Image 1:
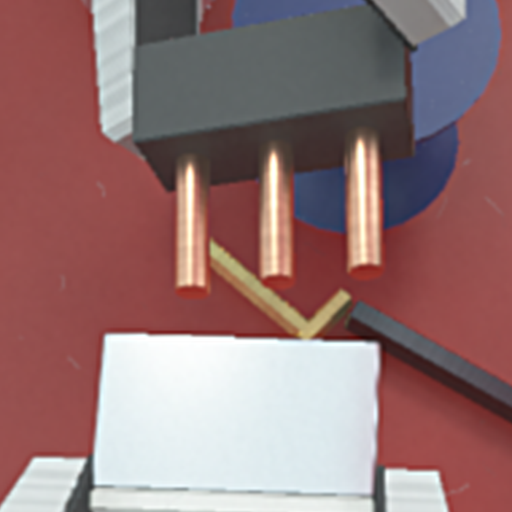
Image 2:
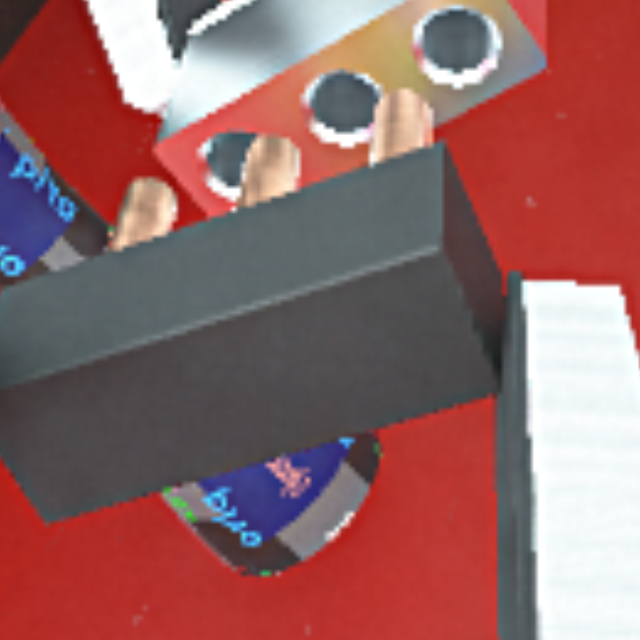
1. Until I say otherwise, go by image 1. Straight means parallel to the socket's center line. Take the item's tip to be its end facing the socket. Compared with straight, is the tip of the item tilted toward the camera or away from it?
The tip is tilted 2.1° away from the camera.
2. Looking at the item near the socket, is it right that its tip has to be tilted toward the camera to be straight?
Yes
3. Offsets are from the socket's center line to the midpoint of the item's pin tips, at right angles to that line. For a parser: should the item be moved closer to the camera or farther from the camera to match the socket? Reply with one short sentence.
It should be moved farther from the camera.
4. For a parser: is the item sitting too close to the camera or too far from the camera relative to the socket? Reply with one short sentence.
It is too close to the camera.
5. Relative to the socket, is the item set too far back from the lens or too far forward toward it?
Too far forward toward the lens, 4 mm.
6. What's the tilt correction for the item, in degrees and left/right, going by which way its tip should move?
3.4° left
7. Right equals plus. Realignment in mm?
-4 mm
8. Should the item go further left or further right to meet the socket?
left
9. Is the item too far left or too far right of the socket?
right
